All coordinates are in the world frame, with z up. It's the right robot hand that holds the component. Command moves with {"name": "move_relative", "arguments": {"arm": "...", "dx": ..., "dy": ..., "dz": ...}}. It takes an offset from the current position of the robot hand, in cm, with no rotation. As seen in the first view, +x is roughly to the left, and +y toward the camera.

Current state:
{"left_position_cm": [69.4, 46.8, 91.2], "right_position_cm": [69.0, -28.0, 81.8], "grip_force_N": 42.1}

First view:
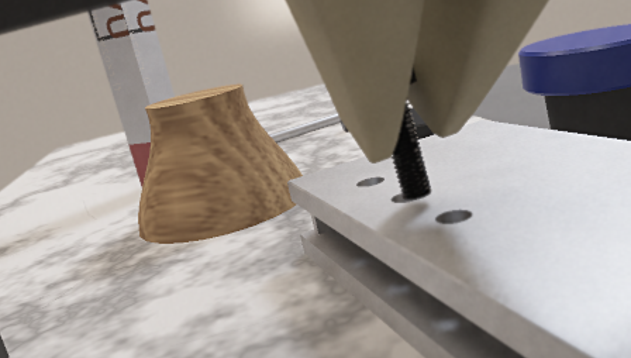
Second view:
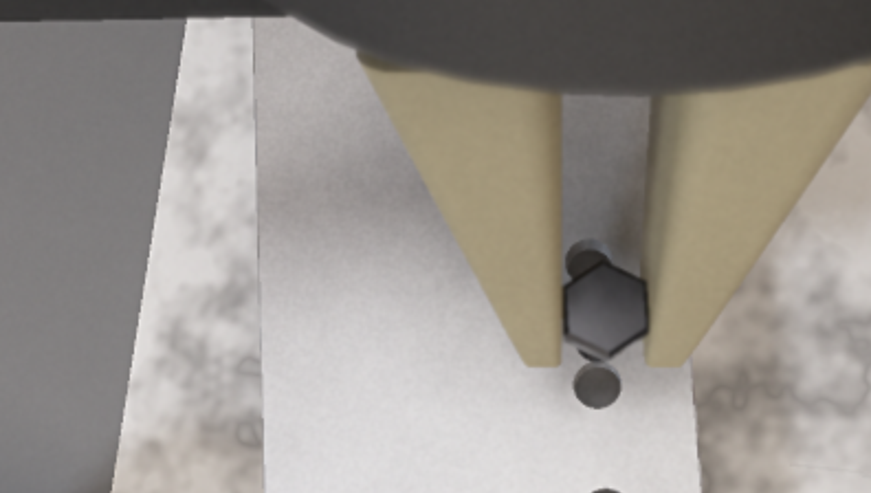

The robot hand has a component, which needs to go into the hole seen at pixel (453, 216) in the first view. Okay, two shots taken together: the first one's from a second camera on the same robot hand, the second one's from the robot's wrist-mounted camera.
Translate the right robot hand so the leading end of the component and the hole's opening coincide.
{"name": "move_relative", "arguments": {"arm": "right", "dx": -0.5, "dy": 1.0, "dz": -0.2}}

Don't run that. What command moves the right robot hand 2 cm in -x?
{"name": "move_relative", "arguments": {"arm": "right", "dx": -2.0, "dy": 0.0, "dz": 0.0}}

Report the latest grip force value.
42.1 N
